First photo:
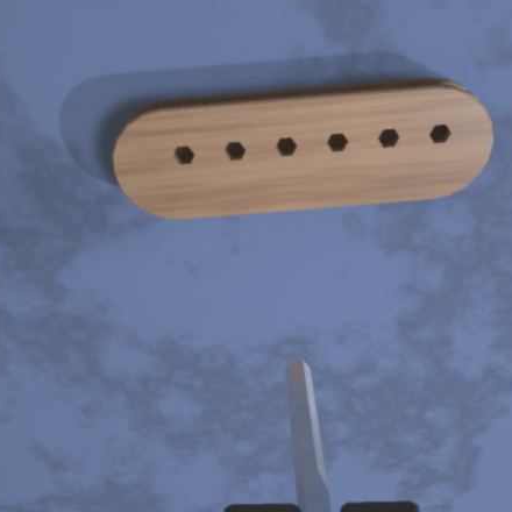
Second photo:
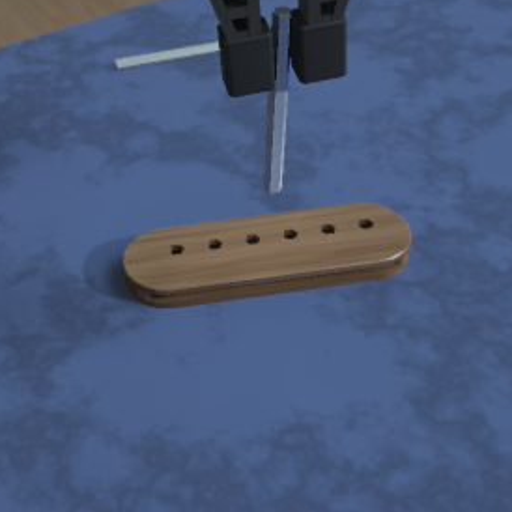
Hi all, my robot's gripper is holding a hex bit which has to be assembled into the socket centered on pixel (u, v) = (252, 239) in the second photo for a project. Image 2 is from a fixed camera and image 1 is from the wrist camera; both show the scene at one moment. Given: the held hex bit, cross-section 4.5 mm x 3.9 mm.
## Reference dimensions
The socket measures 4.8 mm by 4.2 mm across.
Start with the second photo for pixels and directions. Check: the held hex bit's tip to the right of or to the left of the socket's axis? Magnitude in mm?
Right, 5.2 mm
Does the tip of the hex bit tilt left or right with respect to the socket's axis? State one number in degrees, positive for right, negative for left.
-2.0
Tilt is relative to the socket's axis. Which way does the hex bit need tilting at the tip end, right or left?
Right
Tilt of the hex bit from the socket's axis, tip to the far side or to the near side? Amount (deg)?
Near side, 2.4 degrees
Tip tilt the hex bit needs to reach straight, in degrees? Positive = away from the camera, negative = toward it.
+2.4°
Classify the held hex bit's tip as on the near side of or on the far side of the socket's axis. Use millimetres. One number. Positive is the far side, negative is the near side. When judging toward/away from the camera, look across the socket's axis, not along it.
-26.5
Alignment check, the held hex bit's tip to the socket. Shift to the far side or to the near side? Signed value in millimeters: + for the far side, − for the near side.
26.5
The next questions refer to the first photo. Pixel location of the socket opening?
(286, 146)
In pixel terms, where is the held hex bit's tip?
(297, 368)
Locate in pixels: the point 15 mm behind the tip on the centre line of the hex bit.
(304, 430)
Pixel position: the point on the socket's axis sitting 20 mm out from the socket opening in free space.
(288, 185)
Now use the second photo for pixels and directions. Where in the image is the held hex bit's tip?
(272, 189)
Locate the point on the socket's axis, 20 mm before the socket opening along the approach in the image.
(252, 185)
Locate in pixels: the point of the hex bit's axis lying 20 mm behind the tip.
(276, 117)
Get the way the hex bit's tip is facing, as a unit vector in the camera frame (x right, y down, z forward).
[0.05, 0.83, 0.55]
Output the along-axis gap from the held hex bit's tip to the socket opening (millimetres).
39.7 mm
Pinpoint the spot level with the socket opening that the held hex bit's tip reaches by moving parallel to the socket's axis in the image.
(270, 306)
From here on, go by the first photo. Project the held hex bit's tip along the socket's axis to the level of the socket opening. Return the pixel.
(291, 253)
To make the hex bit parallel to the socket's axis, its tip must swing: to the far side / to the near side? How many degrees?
Near side, 1.9 degrees
